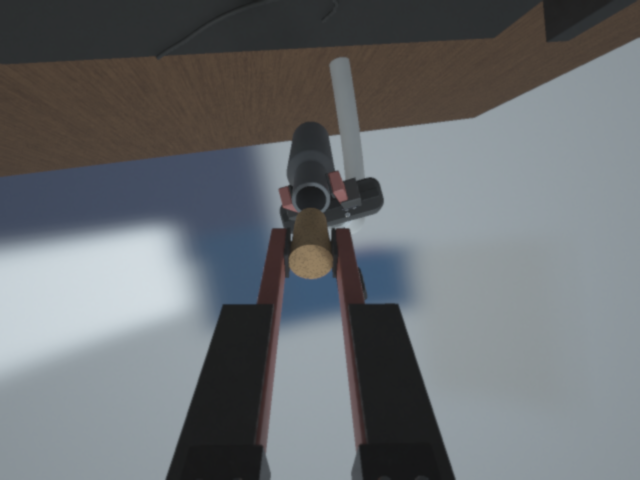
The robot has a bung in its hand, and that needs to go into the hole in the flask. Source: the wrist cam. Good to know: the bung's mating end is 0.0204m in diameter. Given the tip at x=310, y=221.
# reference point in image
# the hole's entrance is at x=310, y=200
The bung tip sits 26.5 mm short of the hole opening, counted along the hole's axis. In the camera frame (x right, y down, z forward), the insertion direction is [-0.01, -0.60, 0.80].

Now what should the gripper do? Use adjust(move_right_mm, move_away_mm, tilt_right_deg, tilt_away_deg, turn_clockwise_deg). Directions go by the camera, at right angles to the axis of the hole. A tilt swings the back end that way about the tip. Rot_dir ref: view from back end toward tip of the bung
adjust(0.0, 0.0, 0, 0, 0)
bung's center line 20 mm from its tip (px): x=310, y=241
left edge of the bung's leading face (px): x=295, y=221
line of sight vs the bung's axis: 32°
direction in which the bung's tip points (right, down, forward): [-0.01, -0.60, 0.80]
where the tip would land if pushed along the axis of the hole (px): x=310, y=200
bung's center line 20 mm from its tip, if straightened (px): x=310, y=241
